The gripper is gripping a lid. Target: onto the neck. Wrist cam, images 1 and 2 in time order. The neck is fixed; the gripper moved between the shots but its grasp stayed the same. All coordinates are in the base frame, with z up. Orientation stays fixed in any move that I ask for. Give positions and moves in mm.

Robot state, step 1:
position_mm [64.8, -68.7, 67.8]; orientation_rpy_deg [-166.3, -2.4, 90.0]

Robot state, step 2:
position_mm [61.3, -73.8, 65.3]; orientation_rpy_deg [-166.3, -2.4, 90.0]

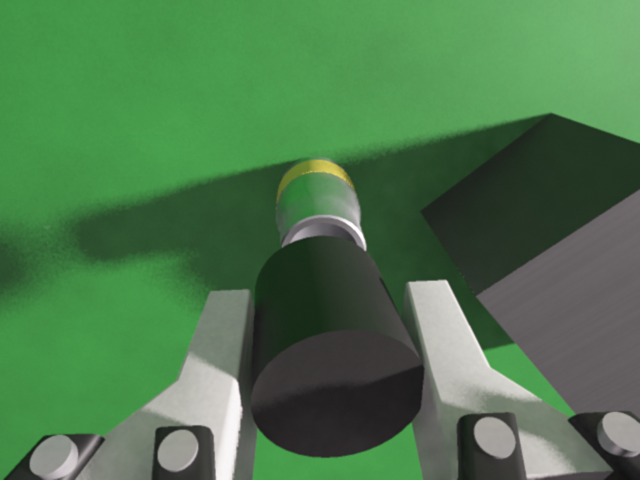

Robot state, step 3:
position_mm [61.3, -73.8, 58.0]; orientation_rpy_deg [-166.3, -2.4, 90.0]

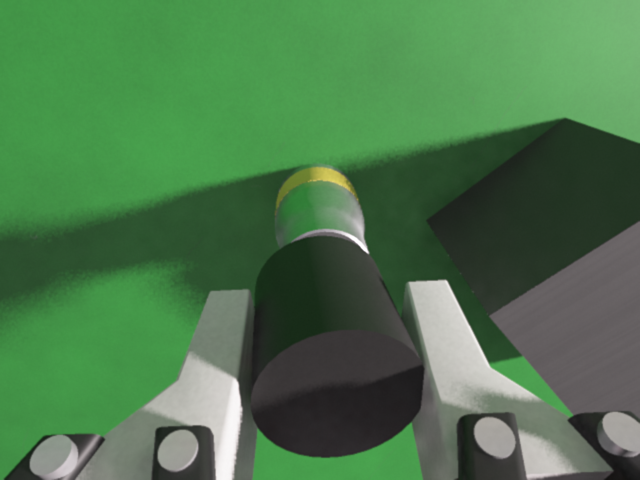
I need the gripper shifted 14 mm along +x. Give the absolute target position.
[75.3, -73.8, 58.0]
